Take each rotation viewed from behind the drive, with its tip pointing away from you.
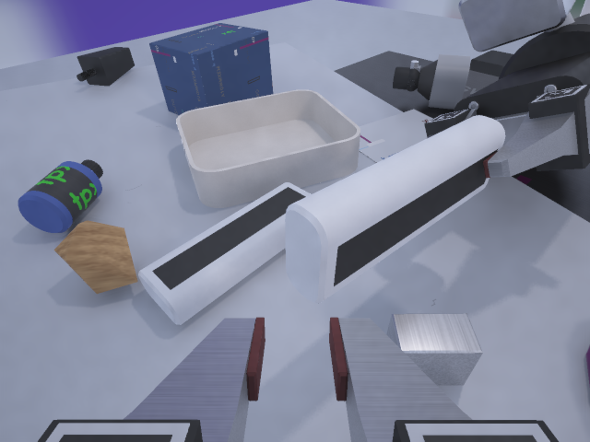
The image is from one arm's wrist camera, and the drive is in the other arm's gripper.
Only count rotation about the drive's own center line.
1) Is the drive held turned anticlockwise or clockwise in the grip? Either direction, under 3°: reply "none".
anticlockwise
